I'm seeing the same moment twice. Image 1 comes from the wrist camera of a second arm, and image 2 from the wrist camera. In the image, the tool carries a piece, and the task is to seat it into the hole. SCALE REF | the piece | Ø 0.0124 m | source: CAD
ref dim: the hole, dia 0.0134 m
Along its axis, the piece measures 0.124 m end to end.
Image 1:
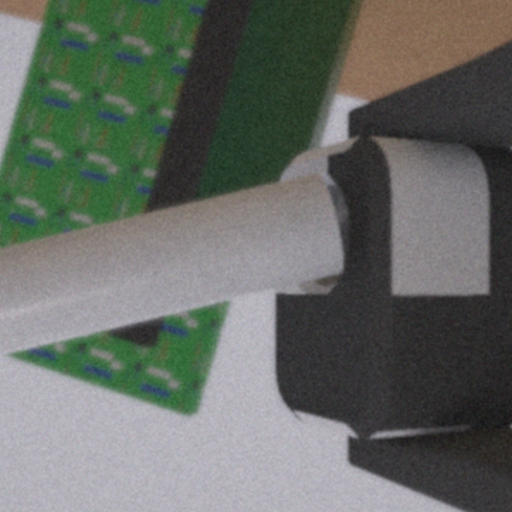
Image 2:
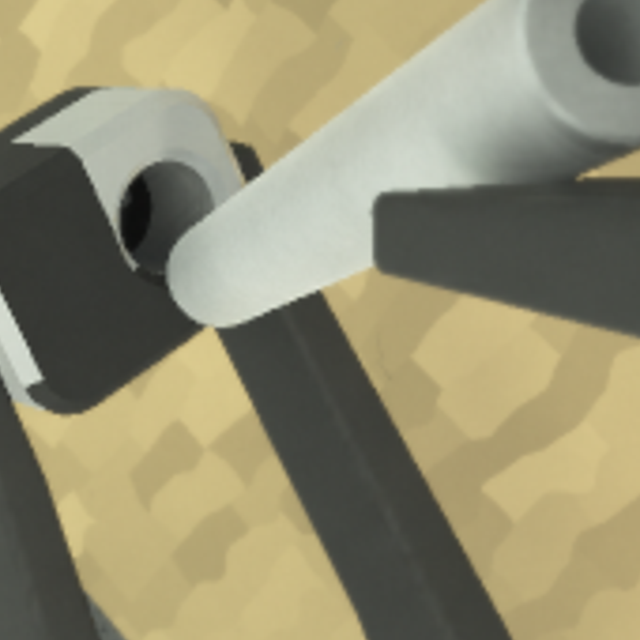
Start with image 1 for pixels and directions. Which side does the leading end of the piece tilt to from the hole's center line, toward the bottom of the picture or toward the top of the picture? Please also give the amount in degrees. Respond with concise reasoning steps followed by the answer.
Leading end at (328, 223)
30 mm back along its center line: (86, 281)
If it were straight, that would be at (85, 215)
The difference has a component of 69.2 px toward the bottom of the picture
At about 8.85 px/mm, that's 69.2 / 8.85 = 7.8 mm
Its back end leans asin(7.8 / 30) = 15° that way, so its leading end points toward the top of the picture
Answer: 15 degrees up

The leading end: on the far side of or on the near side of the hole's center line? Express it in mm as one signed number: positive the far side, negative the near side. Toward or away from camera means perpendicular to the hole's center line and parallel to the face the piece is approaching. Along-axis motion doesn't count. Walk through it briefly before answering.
Image 1: leading end at (328, 223), hole at (316, 235)
Image 2: leading end at (219, 273), hole at (174, 218)
Let g be the gap along the axis, d the offset away from image 1's camera, and s the offset downward in image 1
s ≈ -1.6 mm
In image 1 it looks -1.4 mm out along the axis: 0.87 g + 0.49 d = -1.4
In image 2 it looks 5.8 mm across the axis (down is positive): -0.85 d + 0.53 s = 5.8
Solving: g = 2.8 mm, d = -7.8 mm
Answer: -7.8

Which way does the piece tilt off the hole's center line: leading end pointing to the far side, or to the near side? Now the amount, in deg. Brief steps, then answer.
If it were straight, the piece would be seen about 60° from end-on
It's seen about 81° from end-on
Its back end leans 81 - 60 = 21° to the far side, so its leading end points to the near side
Answer: 21 degrees to the near side
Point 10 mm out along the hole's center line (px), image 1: (246, 233)
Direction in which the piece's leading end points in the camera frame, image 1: [0.97, -0.24, 0.04]
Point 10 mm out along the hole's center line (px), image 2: (221, 223)
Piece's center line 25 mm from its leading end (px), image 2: (263, 247)
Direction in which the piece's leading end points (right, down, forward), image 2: [-0.12, 0.21, 0.97]
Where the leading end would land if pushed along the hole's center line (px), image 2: (206, 271)
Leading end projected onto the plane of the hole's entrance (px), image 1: (348, 223)

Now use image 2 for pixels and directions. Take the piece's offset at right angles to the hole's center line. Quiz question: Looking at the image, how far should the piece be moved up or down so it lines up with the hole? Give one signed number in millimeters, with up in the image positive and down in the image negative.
+5.6 mm

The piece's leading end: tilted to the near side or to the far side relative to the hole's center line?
Far side

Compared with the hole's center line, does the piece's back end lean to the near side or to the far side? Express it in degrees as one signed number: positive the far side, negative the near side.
-24
